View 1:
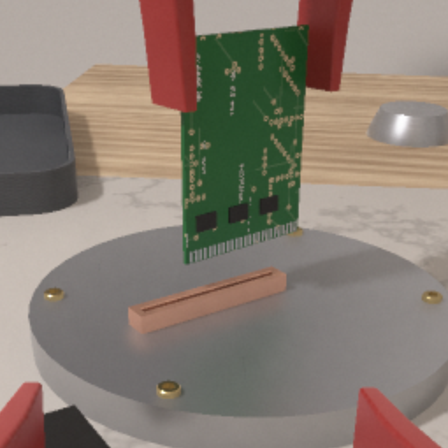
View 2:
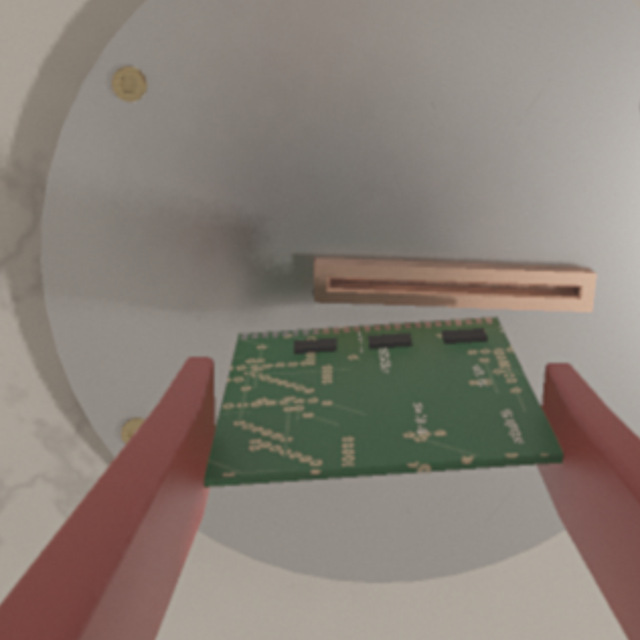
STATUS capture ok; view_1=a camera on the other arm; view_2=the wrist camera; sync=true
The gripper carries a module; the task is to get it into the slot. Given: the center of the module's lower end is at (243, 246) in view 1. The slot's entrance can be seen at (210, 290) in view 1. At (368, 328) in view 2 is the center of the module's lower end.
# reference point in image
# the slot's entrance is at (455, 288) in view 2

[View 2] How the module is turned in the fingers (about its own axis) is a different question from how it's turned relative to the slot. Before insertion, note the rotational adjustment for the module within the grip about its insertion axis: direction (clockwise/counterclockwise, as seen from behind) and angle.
Clockwise, 5°

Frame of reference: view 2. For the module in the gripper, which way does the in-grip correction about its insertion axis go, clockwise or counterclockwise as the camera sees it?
clockwise
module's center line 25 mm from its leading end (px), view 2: (373, 371)

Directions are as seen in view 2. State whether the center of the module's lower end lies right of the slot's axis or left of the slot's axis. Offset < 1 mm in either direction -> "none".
left
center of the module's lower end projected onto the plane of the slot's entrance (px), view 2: (366, 317)
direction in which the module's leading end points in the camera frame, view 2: [-0.04, -0.36, 0.93]
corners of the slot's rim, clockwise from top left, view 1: (141, 308), (270, 271), (274, 273), (145, 310)

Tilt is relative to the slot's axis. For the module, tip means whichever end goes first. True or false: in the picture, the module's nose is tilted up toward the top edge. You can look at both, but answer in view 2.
True
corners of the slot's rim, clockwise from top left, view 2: (329, 278), (580, 287), (578, 297), (329, 289)

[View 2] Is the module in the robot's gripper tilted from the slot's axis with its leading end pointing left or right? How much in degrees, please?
1° right

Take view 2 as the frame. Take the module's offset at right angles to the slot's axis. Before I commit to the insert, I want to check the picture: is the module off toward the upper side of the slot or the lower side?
It's off toward the lower side in the picture.

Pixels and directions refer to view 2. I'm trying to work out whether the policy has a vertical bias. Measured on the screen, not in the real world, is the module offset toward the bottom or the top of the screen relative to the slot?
Bottom
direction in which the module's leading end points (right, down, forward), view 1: [0.01, 0.86, 0.51]
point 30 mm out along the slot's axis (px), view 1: (212, 201)
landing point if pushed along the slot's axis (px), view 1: (242, 270)
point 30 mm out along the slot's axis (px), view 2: (476, 325)

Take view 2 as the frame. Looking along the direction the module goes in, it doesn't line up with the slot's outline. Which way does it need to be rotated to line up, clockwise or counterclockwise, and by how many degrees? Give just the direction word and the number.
clockwise 6

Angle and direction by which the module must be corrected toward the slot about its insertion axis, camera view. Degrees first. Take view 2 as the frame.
6° clockwise
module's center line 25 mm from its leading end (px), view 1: (244, 172)

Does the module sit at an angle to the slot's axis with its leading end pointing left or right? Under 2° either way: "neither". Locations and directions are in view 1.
neither
